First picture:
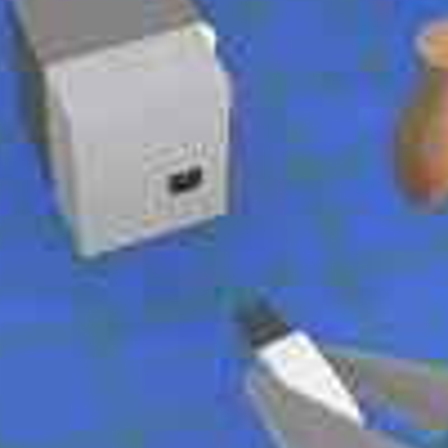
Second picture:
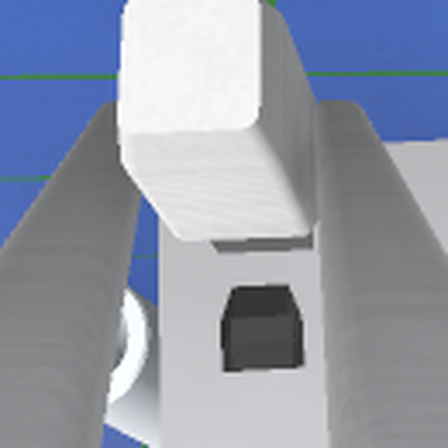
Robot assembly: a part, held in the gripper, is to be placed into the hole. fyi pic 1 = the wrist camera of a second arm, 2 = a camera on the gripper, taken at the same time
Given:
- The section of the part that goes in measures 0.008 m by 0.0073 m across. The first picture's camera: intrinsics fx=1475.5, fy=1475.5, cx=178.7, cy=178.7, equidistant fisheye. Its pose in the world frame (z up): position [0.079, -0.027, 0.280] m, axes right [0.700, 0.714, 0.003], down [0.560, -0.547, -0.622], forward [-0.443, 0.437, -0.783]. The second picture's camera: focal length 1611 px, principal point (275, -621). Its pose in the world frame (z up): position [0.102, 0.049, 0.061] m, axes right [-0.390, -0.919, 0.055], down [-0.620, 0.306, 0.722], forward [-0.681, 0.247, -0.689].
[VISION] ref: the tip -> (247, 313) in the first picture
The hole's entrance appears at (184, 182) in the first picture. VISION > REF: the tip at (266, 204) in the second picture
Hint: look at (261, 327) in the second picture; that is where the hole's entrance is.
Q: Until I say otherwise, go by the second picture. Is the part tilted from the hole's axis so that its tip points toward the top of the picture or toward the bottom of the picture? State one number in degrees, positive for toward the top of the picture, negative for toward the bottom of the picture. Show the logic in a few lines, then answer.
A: Tip at (266, 204)
30 mm back along its center line: (206, 91)
If it were straight, that would be at (264, 69)
The difference has a component of 20.8 px toward the bottom of the picture
At about 14.46 px/mm, that's 20.8 / 14.46 = 1.4 mm
Its tail end leans asin(1.4 / 30) = 3° that way, so its tip points toward the top of the picture
Answer: 3
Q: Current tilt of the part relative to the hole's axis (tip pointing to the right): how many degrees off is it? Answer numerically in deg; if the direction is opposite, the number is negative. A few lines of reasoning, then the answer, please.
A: Tip at (266, 204)
30 mm back along its center line: (206, 91)
If it were straight, that would be at (264, 69)
The difference has a component of 58.3 px to the left
At about 14.13 px/mm, that's 58.3 / 14.13 = 4.1 mm
Its tail end leans asin(4.1 / 30) = 8° that way, so its tip points to the right
Answer: 8
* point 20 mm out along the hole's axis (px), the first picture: (218, 248)
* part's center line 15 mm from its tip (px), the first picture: (284, 364)
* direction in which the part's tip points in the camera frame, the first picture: [-0.49, -0.66, 0.57]
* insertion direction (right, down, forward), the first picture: [-0.37, -0.73, 0.58]
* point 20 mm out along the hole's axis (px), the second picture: (260, 269)
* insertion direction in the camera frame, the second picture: [0.00, 0.69, 0.72]
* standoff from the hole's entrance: 37.8 mm
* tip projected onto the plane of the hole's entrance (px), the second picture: (268, 323)
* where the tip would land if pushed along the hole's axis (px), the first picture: (182, 183)
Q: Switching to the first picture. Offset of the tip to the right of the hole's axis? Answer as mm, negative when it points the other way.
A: -0.7
